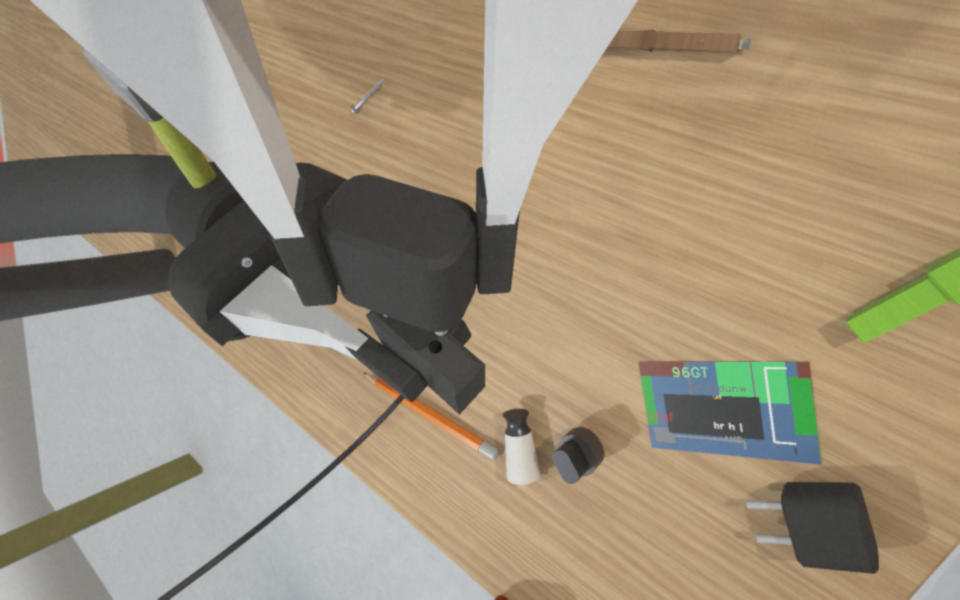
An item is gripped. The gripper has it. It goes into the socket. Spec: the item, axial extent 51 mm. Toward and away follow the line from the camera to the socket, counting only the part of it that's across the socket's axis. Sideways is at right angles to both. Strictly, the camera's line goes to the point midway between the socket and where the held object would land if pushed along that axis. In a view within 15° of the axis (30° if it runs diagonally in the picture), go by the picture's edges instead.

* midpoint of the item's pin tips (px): [414, 321]
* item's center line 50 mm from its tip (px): [397, 217]
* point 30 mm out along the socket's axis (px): [403, 294]
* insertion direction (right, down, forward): [0.03, 0.41, 0.91]
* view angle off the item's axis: 32°
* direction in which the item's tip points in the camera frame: [0.00, 0.56, 0.83]
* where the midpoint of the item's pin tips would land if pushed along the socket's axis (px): [418, 334]
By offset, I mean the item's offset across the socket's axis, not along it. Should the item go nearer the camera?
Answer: No
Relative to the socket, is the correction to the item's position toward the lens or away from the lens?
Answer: Away from the lens
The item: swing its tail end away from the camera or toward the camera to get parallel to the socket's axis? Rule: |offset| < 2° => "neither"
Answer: toward
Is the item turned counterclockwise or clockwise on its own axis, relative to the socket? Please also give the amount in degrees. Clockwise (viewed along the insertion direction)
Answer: counterclockwise, 21°
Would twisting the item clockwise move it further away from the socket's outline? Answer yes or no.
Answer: No
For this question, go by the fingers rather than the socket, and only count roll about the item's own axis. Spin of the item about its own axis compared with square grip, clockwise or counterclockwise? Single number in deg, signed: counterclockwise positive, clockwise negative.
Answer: -27
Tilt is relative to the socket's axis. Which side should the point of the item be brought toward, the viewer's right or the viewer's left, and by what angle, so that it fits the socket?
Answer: The viewer's right, 5°
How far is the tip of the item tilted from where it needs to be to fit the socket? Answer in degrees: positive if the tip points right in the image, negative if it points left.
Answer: -5°
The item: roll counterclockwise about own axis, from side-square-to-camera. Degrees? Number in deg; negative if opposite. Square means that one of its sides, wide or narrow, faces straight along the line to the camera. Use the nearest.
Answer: -33
